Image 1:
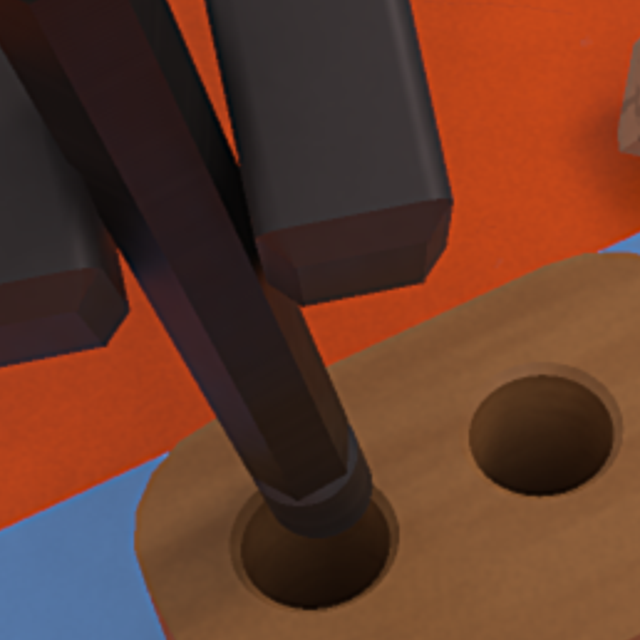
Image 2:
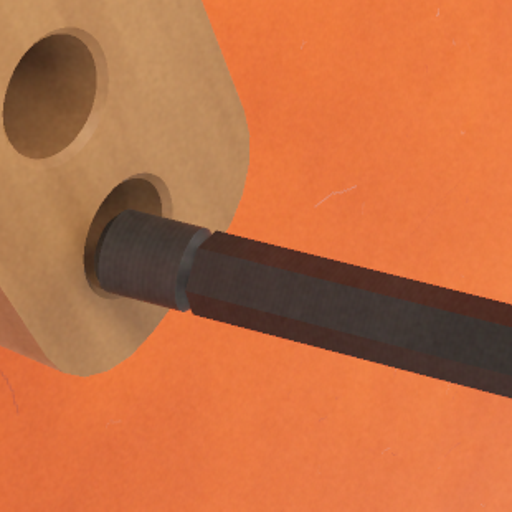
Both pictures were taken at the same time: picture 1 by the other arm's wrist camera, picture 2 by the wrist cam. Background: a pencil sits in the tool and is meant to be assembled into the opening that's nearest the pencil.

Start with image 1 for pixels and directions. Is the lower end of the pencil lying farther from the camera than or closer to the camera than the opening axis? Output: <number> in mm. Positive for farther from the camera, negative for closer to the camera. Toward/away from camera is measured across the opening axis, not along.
3.6

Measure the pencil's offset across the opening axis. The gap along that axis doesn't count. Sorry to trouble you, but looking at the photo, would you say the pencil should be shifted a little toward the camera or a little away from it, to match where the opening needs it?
toward

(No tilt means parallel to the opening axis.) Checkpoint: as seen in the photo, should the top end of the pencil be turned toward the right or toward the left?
right

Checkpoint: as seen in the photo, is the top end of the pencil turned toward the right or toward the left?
left

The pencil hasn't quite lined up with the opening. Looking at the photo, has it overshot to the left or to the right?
It has overshot to the right.

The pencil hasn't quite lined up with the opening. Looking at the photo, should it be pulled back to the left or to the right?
It should be pulled back to the left.

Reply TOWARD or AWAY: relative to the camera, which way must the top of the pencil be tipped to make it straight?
AWAY

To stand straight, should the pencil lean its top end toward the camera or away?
away
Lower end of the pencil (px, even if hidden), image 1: (321, 491)
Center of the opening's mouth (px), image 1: (314, 539)
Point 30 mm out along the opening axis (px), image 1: (259, 307)
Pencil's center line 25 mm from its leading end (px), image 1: (261, 372)
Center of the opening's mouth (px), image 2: (129, 236)
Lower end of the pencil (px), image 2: (110, 248)
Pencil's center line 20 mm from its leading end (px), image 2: (303, 297)
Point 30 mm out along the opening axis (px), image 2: (387, 330)
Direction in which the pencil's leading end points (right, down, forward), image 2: [-0.96, -0.22, 0.18]
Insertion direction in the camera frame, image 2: [-0.88, -0.25, 0.40]
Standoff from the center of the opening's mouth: 0.9 mm
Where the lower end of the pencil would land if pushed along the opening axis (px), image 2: (103, 245)
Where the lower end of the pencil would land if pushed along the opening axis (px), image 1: (323, 497)

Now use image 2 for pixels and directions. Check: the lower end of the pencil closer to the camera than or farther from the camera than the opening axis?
Closer
